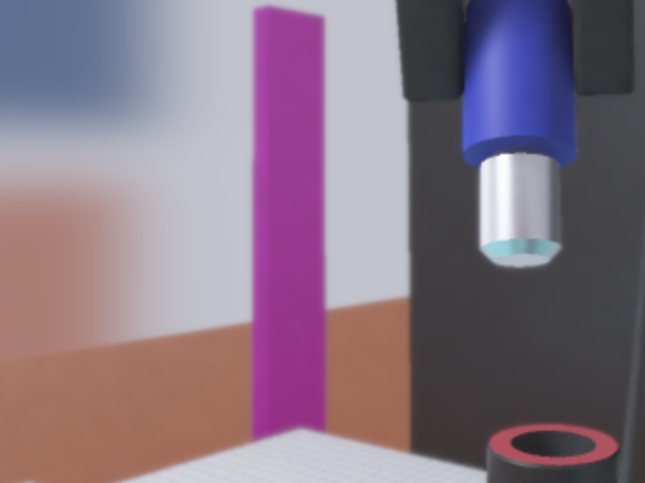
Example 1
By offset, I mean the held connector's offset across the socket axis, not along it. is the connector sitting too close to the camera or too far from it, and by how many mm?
too far from the camera, 1.8 mm

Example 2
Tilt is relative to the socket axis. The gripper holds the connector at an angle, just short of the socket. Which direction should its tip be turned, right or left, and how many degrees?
Left, 3 degrees

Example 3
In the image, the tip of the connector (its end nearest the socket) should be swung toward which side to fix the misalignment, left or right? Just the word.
left

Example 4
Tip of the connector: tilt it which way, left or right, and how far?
3° to the left

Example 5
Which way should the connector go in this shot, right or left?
It should go right.

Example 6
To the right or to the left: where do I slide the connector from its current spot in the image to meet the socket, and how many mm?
To the right, 4.6 mm

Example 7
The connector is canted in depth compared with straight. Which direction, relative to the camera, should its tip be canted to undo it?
Away from the camera

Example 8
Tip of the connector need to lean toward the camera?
No
